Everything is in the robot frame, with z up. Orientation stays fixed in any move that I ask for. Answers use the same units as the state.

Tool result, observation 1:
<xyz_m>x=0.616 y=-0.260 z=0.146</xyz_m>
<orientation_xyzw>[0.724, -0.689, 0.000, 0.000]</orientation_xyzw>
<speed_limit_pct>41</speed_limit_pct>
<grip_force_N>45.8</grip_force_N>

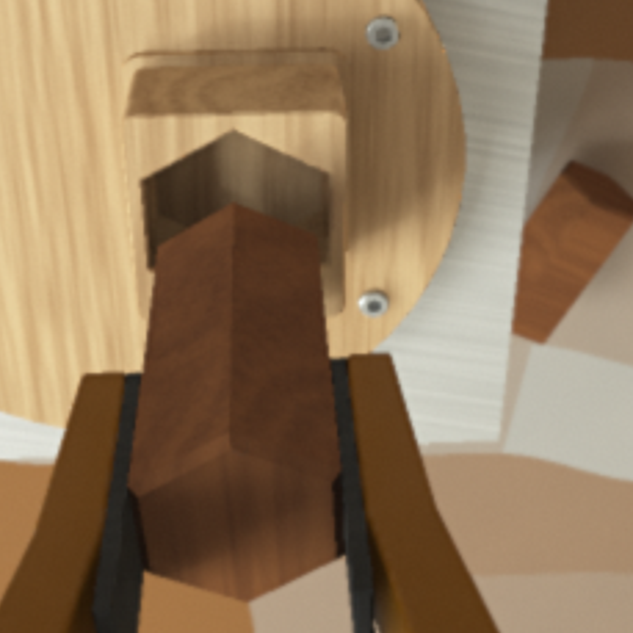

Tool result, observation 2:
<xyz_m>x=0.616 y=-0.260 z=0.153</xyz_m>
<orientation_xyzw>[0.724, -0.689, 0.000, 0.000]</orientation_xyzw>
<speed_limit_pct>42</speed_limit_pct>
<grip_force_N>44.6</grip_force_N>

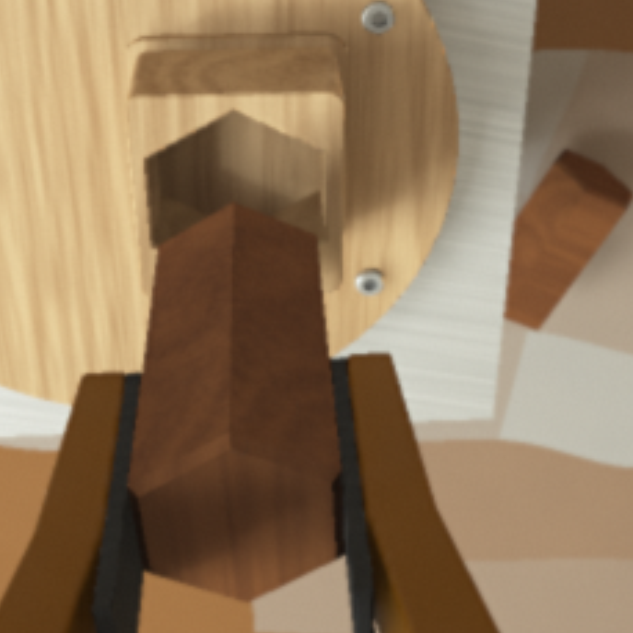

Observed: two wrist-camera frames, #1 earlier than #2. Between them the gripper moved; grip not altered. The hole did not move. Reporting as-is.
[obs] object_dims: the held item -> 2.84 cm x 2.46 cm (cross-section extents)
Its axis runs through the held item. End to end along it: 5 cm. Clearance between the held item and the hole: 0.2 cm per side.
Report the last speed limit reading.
42%
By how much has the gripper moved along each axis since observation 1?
x=0.000 y=0.000 z=0.007
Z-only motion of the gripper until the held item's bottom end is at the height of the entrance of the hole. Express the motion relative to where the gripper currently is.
x=0.000 y=0.000 z=-0.010
